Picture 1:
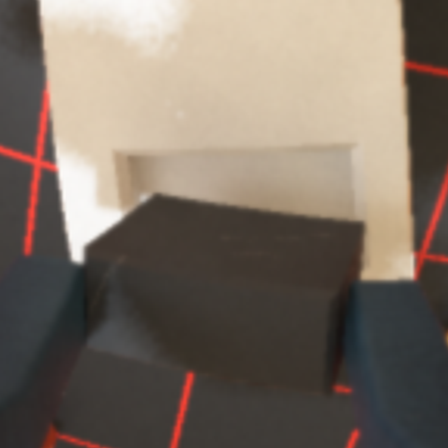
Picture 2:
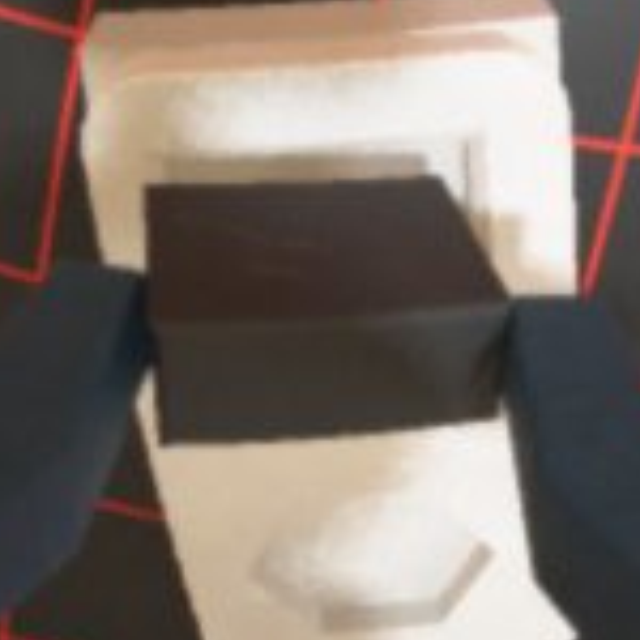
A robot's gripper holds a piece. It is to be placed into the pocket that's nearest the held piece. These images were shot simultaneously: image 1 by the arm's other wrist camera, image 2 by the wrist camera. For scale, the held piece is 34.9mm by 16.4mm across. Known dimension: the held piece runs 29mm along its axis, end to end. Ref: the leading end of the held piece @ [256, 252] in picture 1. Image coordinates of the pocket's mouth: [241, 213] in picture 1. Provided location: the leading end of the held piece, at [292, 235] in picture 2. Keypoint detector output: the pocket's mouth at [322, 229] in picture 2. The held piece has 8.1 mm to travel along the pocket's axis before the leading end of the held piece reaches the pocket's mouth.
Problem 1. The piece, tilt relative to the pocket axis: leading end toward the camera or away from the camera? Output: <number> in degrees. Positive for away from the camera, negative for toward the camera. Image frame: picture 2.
-3
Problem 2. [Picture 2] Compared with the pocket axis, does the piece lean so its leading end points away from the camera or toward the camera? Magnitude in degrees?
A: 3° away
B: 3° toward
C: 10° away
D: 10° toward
B
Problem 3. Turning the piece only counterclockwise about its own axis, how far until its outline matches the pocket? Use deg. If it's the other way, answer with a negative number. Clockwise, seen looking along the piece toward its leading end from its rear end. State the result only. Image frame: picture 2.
7
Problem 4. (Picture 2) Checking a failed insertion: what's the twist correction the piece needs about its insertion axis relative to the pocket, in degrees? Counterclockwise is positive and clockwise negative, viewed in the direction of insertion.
7°
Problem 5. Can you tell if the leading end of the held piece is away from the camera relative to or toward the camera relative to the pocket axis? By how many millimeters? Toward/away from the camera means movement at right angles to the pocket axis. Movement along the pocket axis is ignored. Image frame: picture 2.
Toward, 3.5 mm
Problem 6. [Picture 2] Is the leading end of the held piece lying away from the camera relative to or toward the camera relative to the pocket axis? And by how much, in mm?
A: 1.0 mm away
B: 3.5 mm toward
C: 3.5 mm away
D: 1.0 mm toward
B
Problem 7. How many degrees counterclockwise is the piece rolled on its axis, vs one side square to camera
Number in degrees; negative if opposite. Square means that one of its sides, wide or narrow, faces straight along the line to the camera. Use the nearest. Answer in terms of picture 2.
-13
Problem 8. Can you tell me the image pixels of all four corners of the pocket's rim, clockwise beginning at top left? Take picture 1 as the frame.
[124, 159], [351, 153], [358, 260], [138, 264]
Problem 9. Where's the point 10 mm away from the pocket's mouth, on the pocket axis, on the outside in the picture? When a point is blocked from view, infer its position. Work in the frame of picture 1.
[233, 236]
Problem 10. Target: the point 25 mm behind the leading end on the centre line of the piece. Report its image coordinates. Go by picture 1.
[210, 315]
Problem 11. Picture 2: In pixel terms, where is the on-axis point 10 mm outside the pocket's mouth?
[323, 267]
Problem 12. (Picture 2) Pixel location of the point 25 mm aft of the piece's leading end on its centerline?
[328, 362]
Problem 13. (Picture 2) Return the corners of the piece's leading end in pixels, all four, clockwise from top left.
[151, 186], [430, 178], [423, 274], [156, 286]
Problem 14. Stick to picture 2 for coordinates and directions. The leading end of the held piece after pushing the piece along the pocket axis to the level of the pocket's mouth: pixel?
[293, 205]
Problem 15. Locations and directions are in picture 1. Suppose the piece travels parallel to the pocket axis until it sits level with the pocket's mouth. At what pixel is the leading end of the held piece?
[261, 232]
